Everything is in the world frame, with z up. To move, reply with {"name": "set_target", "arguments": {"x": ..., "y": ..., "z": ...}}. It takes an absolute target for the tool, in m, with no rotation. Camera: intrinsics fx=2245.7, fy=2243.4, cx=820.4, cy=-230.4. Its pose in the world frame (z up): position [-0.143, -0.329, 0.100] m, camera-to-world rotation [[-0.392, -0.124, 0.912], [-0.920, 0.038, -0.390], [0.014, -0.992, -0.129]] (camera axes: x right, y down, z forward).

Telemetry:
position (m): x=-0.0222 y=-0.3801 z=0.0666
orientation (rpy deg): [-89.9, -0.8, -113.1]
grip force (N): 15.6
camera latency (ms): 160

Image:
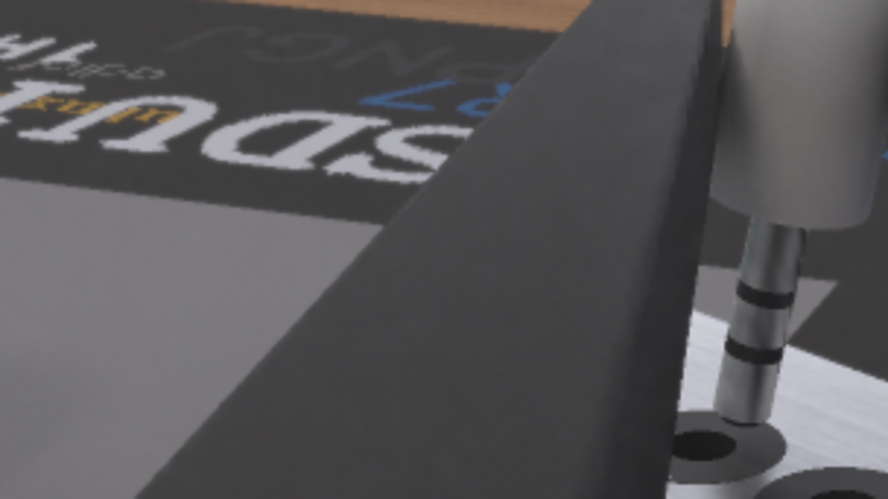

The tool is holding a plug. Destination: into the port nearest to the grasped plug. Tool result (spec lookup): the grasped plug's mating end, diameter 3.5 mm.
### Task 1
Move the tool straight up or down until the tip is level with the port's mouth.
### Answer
{"name": "set_target", "arguments": {"x": -0.0222, "y": -0.3801, "z": 0.0652}}
